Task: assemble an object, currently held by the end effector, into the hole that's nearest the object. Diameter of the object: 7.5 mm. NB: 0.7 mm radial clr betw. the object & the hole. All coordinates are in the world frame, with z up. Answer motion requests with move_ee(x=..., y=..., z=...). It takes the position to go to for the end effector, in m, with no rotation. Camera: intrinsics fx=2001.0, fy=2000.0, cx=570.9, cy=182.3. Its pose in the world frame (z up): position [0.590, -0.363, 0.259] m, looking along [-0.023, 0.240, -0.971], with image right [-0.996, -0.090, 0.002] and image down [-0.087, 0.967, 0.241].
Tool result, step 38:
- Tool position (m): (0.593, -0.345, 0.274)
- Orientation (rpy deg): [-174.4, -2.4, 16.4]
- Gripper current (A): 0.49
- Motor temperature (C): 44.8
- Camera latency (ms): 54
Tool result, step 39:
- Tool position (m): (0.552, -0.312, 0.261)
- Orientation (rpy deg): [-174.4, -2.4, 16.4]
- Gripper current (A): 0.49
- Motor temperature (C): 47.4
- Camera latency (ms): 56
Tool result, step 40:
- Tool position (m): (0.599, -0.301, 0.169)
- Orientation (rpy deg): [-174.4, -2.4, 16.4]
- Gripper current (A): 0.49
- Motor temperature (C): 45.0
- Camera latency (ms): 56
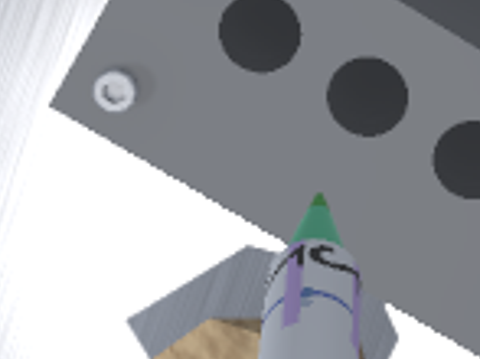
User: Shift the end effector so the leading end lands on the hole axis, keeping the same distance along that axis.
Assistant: move_ee(x=0.599, y=-0.301, z=0.169)

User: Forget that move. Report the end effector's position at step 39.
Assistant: (0.552, -0.312, 0.261)
